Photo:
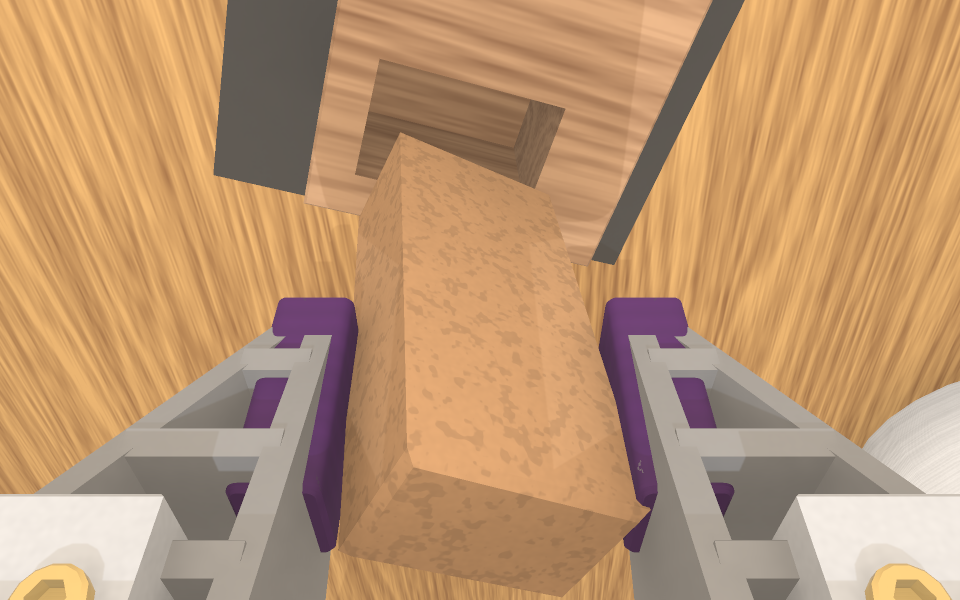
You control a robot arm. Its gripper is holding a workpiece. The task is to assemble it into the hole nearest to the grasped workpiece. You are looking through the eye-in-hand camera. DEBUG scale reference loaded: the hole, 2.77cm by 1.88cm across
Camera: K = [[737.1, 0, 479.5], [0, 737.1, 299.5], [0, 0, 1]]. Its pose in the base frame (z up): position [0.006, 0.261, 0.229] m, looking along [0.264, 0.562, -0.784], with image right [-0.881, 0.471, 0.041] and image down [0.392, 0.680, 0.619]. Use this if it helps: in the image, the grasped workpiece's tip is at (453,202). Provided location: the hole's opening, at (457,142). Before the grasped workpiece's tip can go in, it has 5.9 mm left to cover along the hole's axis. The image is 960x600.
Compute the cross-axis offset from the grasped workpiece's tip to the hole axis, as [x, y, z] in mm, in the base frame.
[-4.0, -5.8, 0.0]
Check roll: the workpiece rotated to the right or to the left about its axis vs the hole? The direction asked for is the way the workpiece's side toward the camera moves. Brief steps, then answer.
Across its leading end, its midline runs from (385,175) to (517,228)
Matched to the hole, that would run from (380,188) to (523,217)
So it's rolled about 11° to the right
So: right
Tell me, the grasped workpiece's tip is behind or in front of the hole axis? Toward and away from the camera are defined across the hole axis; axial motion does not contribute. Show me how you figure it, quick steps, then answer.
Leading end at (453,202), hole at (457,142)
Gap along the axis ≈ 5.9 mm
Pushed straight in, it lands at (453,183)
Its miss has a component of 40.9 px away from the viewer
Scale that way ≈ 5.87 px/mm
Offset = 40.9 / 5.87 = 7.0 mm
So: behind
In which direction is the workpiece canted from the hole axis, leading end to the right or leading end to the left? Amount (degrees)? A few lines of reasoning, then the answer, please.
Leading end at (453,202)
50 mm back along its center line: (487,471)
If it were straight, that would be at (460,469)
The difference has a component of 27.0 px to the right
At about 10.29 px/mm, that's 27.0 / 10.29 = 2.6 mm
Its back end leans asin(2.6 / 50) = 3° that way, so its leading end points to the left
So: 3° left
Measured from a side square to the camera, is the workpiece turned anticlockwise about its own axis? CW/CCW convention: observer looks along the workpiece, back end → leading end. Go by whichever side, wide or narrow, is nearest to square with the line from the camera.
no
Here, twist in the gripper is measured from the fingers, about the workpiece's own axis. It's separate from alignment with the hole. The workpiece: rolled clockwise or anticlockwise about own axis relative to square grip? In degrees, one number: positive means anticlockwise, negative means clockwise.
-28
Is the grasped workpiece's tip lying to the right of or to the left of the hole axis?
left
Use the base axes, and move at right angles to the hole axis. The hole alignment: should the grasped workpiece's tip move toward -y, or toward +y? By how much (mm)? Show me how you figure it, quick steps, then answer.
Move to the right ≈ 0.9 mm, along [-0.89, 0.46, 0.00]
Move away from the viewer ≈ -7.0 mm, along [0.46, 0.89, 0.00]
y: 0.9 × 0.46 + -7.0 × 0.89 = -5.8 mm
So: 5.8 mm -y
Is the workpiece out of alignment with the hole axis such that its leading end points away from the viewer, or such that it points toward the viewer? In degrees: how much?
1° toward
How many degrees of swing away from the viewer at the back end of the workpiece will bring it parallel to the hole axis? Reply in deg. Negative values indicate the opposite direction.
-1
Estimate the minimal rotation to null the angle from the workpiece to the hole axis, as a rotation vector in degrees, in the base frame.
[2, 2, 0]
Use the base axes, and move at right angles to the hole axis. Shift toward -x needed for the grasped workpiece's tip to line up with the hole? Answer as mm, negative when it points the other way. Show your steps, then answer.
Move to the right ≈ 0.9 mm, along [-0.89, 0.46, 0.00]
Move away from the viewer ≈ -7.0 mm, along [0.46, 0.89, 0.00]
x: 0.9 × -0.89 + -7.0 × 0.46 = -4.0 mm
So: 4.0
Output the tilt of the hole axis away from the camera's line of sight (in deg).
26
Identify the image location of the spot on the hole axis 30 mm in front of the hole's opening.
(462,256)
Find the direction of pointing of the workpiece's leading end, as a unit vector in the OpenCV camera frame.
[-0.09, -0.63, 0.77]
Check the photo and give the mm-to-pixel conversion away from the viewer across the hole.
6.1
